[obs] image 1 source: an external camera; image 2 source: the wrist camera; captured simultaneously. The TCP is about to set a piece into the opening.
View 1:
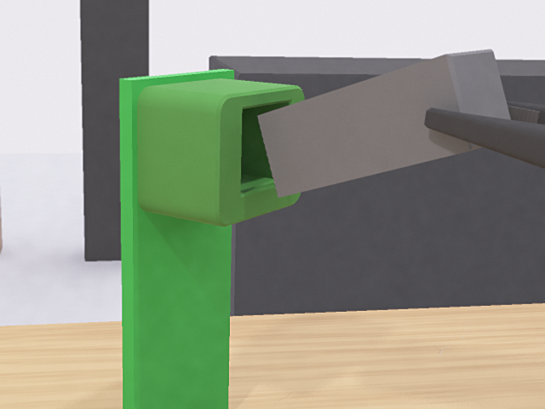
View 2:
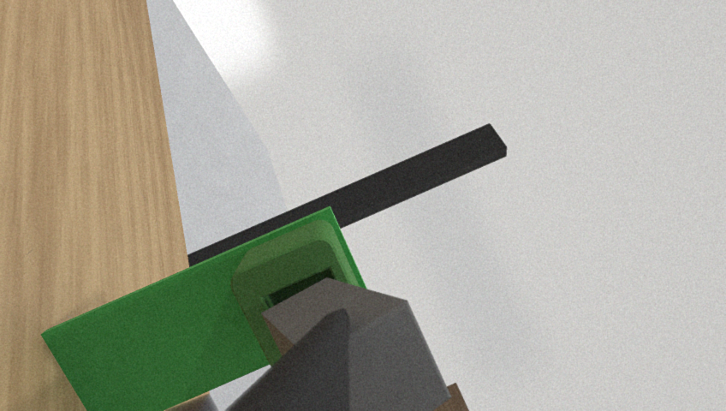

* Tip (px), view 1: [291, 151]
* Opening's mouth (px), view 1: [267, 146]
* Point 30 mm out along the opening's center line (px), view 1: [334, 156]
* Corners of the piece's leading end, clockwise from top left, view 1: [257, 119], [305, 111], [323, 182], [277, 194]
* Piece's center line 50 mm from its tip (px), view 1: [400, 120]
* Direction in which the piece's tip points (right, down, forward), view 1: [-0.73, 0.18, 0.66]
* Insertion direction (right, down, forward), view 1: [-0.83, -0.15, 0.54]
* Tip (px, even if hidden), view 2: [309, 326]
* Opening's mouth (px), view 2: [311, 314]
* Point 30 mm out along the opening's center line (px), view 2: [308, 345]
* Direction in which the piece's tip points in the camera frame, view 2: [-0.35, 0.06, 0.94]
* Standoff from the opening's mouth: 11 mm
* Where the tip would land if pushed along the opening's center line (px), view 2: [310, 317]
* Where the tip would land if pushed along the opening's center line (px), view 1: [268, 148]
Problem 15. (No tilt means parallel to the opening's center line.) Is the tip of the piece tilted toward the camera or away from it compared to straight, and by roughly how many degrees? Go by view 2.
Away from the camera, 15°
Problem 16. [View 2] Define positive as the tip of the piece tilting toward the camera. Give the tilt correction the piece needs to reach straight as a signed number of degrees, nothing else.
15
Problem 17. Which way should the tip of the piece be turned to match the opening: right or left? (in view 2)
Right
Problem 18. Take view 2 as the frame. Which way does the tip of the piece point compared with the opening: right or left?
Left
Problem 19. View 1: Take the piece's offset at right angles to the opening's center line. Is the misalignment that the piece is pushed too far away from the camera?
Yes
